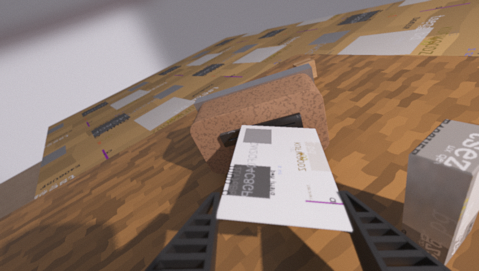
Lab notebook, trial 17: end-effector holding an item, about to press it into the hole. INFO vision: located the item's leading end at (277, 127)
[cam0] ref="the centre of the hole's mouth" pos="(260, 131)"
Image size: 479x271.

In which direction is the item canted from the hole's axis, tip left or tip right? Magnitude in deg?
right, 3°

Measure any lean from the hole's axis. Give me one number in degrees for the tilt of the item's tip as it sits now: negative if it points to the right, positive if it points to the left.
-3°

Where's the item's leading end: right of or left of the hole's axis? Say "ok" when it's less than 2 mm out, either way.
right

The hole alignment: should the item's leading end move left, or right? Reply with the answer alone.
left

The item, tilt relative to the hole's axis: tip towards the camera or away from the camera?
away

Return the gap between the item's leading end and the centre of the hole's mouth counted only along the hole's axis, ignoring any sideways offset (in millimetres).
5.4 mm

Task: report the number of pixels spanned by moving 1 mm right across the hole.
1.3

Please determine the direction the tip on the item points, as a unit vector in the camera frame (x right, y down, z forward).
[0.12, -0.49, 0.86]

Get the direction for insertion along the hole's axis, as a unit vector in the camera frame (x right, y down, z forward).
[0.05, -0.56, 0.83]

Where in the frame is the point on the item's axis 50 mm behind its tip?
(279, 168)

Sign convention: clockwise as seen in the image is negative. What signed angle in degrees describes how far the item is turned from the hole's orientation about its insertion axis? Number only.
-18

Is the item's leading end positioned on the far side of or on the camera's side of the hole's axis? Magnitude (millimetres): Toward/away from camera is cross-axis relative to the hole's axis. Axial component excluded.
camera's side, 5.9 mm

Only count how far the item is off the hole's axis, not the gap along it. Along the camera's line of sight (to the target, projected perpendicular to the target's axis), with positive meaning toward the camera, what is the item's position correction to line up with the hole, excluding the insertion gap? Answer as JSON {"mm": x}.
{"mm": -5.9}

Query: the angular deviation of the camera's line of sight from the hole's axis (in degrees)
33°

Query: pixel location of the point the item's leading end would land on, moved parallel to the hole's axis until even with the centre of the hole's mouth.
(277, 123)

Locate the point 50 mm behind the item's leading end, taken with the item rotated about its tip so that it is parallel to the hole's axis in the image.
(285, 174)
